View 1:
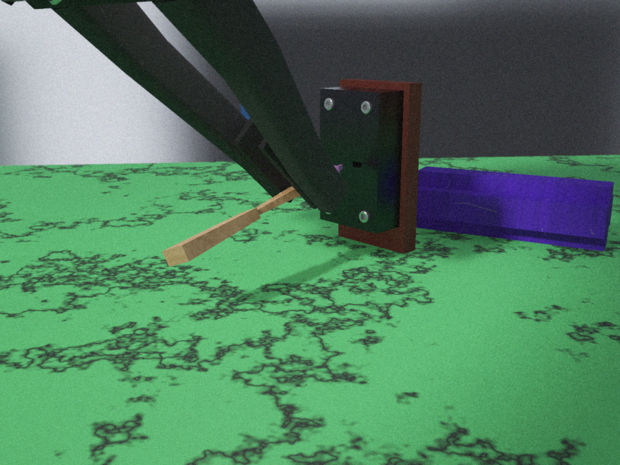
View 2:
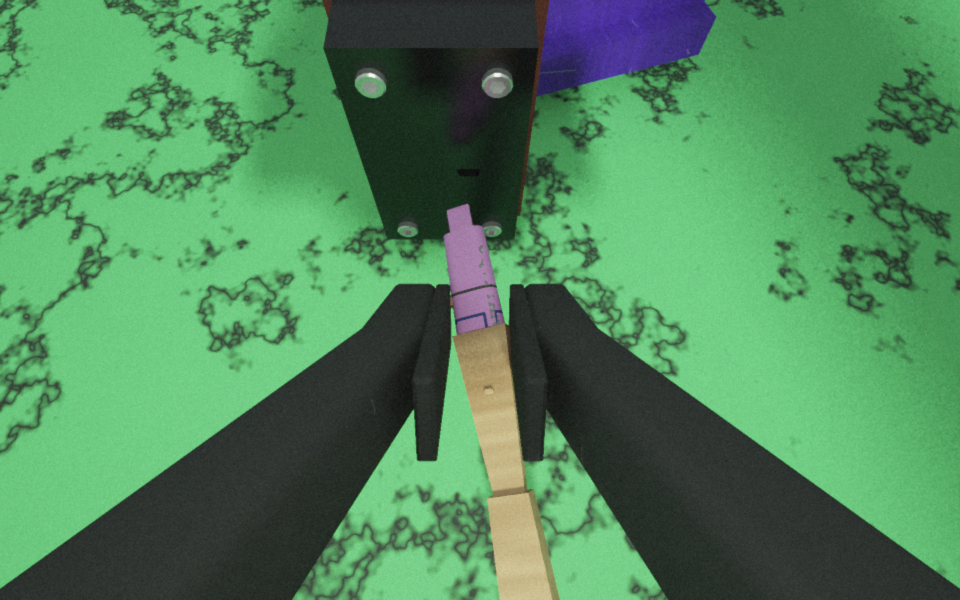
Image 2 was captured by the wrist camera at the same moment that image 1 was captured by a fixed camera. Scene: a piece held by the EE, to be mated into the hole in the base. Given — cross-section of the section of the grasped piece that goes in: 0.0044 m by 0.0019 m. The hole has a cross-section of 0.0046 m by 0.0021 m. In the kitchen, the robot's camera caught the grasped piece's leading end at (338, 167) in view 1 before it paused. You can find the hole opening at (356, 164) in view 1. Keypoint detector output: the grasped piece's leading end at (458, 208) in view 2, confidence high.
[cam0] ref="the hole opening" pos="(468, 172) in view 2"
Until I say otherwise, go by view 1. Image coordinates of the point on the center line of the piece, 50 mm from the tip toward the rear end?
(250, 215)
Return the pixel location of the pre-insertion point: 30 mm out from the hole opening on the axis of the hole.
(297, 175)
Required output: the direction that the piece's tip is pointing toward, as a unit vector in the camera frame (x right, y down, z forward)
[0.58, -0.37, 0.73]
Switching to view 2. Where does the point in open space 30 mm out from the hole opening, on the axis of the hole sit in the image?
(466, 321)
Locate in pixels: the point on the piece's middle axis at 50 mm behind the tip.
(511, 497)
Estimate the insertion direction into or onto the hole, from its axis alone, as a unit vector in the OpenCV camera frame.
[0.00, -0.92, 0.40]
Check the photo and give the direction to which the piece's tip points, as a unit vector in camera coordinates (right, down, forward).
[-0.18, -0.95, 0.25]
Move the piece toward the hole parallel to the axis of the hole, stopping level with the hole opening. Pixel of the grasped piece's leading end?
(459, 173)
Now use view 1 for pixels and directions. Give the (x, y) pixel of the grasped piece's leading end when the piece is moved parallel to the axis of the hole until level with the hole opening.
(353, 165)
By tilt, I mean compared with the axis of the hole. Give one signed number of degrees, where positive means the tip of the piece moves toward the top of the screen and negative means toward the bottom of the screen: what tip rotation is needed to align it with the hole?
-11
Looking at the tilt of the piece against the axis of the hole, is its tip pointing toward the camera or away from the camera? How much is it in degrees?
away, 8 degrees
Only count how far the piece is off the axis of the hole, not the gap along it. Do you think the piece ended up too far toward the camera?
No
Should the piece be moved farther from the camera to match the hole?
No
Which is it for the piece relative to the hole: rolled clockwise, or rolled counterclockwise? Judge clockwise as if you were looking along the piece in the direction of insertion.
counterclockwise
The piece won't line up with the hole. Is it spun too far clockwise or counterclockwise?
It's spun 21° too far counterclockwise.
